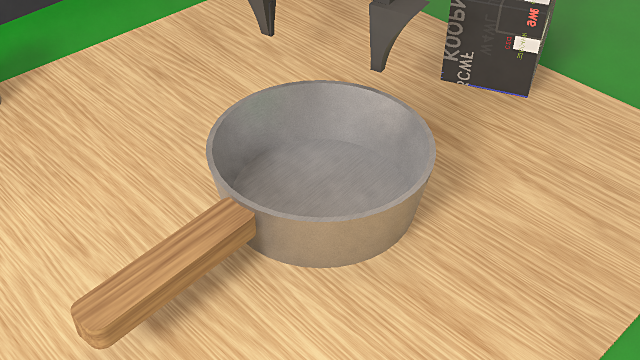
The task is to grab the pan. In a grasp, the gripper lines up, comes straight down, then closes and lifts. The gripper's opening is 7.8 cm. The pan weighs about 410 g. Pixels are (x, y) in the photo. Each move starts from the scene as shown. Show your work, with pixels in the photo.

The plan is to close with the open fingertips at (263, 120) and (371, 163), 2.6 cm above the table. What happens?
Way in: a finger hits the pan at (253, 97).
Answer: A finger hits the pan on the way in.

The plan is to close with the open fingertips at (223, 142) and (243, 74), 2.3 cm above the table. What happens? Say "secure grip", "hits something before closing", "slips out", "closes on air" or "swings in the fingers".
Way in: a finger hits the pan at (220, 118).
Answer: hits something before closing
